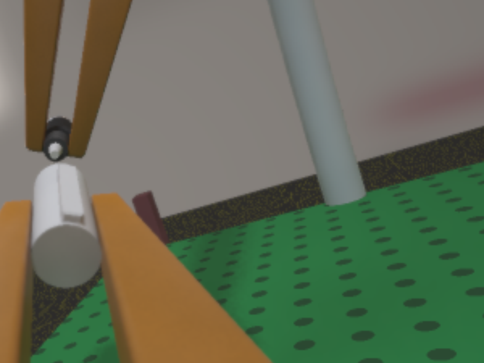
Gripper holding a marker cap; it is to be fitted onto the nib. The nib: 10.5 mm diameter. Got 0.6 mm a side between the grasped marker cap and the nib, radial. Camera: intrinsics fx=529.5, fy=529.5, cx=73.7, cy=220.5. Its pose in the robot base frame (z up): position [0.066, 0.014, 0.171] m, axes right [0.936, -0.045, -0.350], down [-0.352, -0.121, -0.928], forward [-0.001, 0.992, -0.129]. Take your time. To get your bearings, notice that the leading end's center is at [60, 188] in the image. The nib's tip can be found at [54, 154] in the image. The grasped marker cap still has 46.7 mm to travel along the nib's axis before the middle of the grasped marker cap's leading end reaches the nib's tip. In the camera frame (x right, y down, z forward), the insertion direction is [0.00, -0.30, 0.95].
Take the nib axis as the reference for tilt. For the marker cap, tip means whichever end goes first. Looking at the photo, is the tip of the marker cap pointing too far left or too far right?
It's pointing too far left.

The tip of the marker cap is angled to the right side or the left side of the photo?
It is angled to the left side.

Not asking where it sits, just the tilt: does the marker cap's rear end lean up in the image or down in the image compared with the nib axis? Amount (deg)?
Down, 5.6°

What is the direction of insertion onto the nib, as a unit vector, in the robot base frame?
[0.11, 0.98, 0.16]

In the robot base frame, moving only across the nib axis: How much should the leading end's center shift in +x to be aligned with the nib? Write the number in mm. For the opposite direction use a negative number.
-3

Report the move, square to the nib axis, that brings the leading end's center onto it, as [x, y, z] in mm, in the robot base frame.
[-3.0, 0.0, 2.1]

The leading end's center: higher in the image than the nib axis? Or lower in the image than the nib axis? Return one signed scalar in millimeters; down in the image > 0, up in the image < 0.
1

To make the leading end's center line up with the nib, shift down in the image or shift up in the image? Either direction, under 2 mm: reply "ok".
ok
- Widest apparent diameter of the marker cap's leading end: 52 px
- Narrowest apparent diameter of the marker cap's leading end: 49 px
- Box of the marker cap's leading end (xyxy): [34, 163, 86, 212]
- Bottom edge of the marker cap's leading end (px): [60, 212]
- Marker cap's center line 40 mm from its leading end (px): [65, 251]
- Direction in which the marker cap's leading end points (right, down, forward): [-0.05, -0.40, 0.92]
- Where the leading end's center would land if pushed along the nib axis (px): [64, 157]
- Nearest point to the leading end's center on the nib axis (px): [48, 185]
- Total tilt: 6.5°
